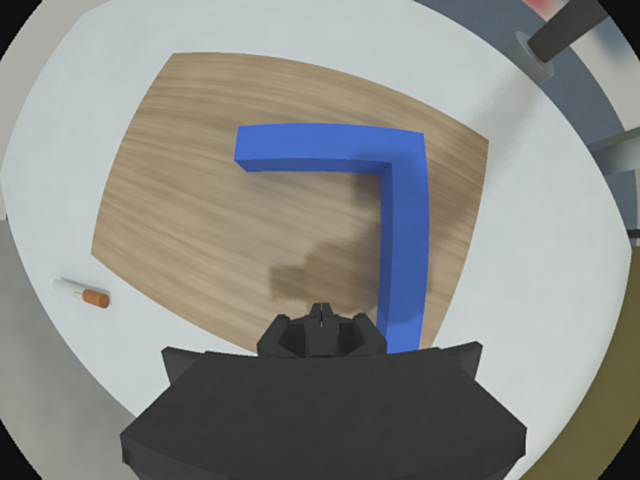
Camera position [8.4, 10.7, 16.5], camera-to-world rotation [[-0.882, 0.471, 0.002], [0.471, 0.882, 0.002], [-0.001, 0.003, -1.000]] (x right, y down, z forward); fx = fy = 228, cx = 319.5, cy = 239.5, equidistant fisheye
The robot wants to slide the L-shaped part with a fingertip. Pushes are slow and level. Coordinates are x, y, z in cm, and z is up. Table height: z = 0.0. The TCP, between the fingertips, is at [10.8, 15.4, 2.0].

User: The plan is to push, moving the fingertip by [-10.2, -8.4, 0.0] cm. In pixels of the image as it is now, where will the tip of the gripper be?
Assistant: [393, 140]

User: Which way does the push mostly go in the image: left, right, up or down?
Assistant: up

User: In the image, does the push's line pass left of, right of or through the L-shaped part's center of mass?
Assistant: Through it

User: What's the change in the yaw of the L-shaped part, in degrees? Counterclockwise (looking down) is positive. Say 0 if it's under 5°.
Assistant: 0

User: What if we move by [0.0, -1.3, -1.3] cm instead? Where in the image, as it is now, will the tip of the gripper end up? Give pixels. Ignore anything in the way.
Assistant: [312, 297]

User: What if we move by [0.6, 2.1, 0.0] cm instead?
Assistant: [327, 347]

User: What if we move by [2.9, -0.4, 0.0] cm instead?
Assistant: [281, 331]

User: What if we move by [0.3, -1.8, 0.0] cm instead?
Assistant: [304, 298]

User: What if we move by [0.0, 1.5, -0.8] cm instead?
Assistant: [331, 331]
